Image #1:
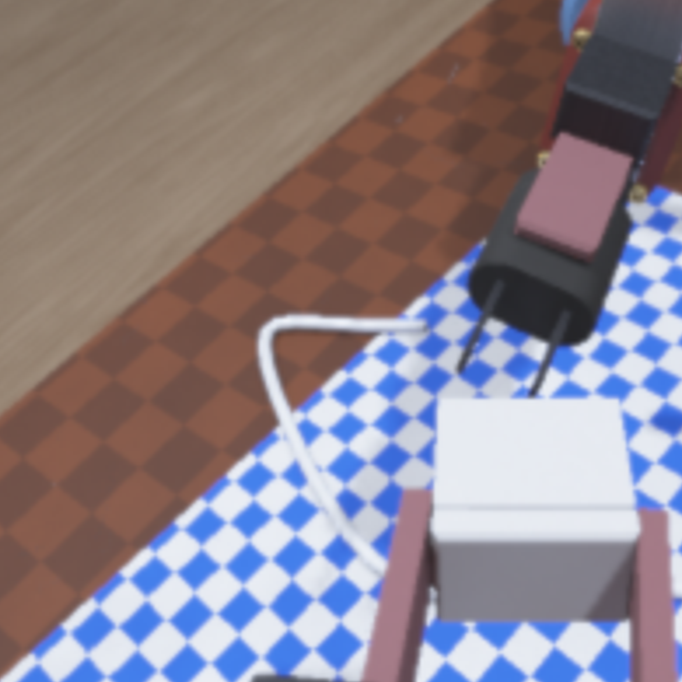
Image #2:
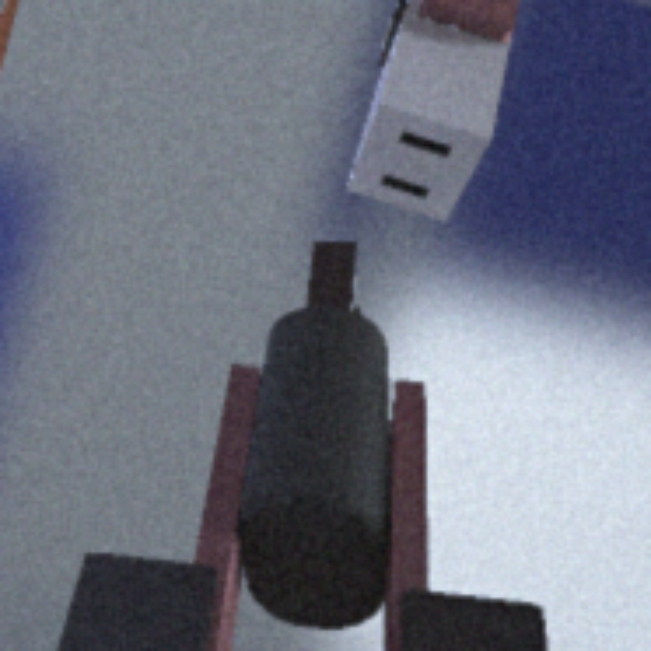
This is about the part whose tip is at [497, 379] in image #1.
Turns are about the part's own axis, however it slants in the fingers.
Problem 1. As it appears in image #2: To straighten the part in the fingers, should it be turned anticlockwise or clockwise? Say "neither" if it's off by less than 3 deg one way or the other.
Clockwise
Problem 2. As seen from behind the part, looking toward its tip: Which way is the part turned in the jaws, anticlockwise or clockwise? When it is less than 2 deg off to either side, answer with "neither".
Anticlockwise
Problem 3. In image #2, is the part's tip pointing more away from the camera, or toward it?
Away
